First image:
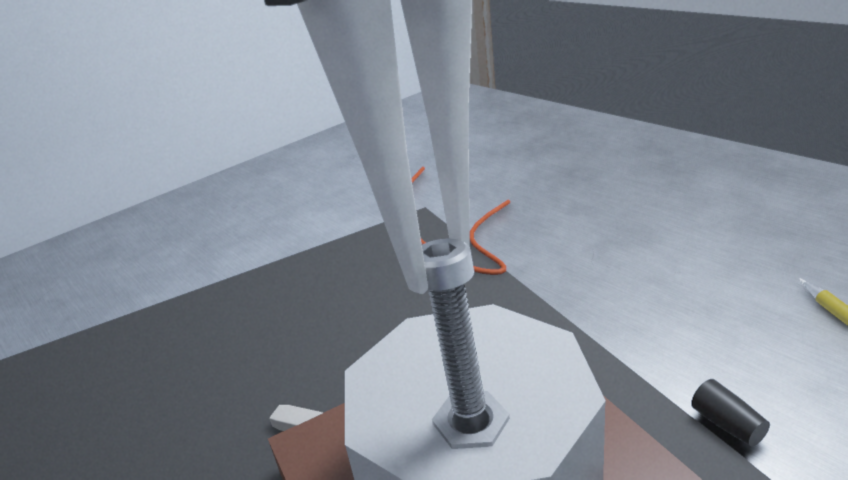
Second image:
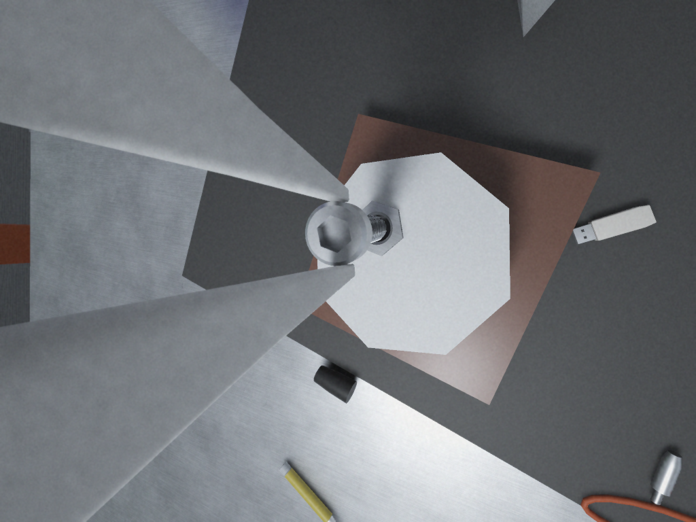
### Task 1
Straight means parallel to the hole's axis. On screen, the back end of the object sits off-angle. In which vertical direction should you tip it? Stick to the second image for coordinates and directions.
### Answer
Up
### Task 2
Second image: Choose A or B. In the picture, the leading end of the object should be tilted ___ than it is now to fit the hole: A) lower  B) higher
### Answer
A
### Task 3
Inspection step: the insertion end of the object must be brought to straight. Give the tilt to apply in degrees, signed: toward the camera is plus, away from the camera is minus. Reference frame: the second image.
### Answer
8°
